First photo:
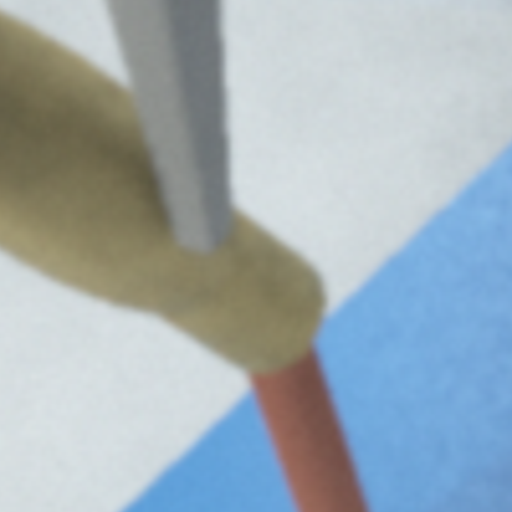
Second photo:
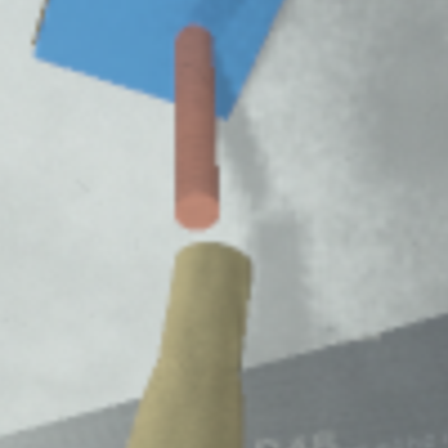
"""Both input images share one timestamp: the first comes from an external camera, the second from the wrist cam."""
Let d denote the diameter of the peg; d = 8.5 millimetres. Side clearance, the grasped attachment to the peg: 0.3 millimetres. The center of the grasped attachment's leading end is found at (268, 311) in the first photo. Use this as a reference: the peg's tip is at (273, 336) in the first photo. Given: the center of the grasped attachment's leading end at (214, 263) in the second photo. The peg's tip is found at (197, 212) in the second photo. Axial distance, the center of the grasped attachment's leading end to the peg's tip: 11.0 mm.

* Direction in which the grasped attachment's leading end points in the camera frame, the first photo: [0.37, 0.35, 0.86]

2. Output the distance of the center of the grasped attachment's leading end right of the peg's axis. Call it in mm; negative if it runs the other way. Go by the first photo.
0.4
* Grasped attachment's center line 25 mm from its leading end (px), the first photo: (164, 238)
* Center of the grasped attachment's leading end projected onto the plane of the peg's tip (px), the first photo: (286, 363)

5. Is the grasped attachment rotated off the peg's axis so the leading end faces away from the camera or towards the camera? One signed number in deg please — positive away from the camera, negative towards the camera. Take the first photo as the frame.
8
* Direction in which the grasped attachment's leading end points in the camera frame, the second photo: [0.14, -0.88, 0.45]

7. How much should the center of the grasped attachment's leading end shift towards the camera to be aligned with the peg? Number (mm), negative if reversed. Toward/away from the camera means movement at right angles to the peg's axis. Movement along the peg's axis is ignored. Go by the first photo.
-4.0

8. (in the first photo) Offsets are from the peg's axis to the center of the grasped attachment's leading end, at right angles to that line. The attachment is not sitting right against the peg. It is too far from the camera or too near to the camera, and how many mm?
Too near to the camera, by 4.0 mm.
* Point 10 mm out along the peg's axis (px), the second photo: (198, 247)
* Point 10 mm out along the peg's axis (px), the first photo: (256, 288)
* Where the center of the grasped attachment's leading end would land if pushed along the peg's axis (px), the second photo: (213, 224)
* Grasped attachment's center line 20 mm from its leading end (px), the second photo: (199, 362)

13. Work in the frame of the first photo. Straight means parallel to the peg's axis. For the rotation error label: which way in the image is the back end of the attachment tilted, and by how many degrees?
Left, 18°

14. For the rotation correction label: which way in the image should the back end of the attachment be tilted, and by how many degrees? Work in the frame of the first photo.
Right, 18°

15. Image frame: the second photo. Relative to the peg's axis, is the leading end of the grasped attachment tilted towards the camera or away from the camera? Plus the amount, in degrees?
17 deg towards

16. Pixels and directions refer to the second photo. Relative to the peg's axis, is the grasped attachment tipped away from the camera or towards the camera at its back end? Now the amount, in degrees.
17 deg away
